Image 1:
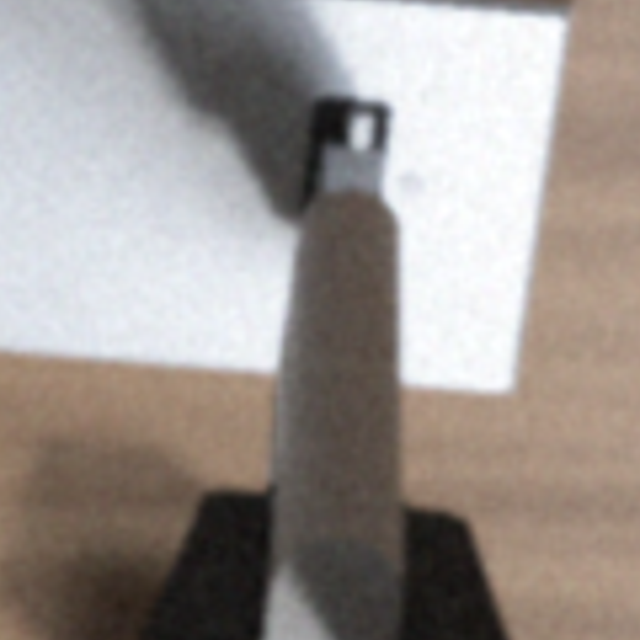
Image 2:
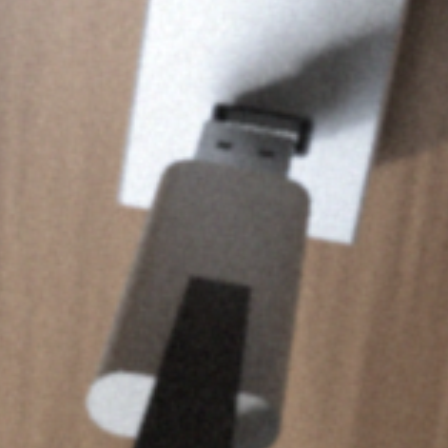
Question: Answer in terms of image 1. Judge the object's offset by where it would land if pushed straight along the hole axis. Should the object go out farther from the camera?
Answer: No

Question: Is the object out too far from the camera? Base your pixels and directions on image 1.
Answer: Yes

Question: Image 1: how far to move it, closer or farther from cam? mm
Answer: closer, 1.4 mm
